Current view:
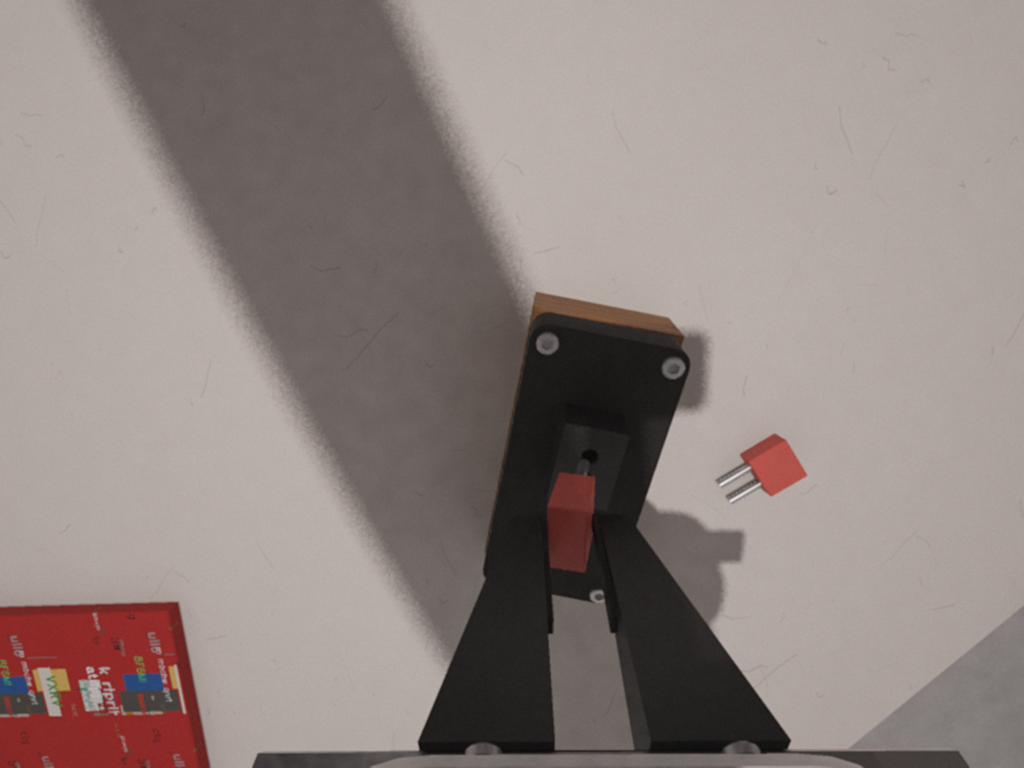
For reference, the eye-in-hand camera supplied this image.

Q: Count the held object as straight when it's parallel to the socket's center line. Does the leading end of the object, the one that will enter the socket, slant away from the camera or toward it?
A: away
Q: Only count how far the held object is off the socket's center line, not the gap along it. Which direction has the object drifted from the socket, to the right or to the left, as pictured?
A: It has drifted to the left.
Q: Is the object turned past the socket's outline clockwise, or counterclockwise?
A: counterclockwise
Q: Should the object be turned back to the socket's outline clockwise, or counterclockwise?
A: clockwise
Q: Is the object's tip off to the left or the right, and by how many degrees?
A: The right, 10.8°
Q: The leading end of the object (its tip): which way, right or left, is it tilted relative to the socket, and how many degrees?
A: Right, 10.8°
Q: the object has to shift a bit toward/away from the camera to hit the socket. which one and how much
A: away, 2 mm
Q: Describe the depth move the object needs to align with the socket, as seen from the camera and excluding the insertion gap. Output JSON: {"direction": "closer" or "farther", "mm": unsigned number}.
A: {"direction": "farther", "mm": 2}
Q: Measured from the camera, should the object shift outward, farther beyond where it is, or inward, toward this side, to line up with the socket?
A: Outward
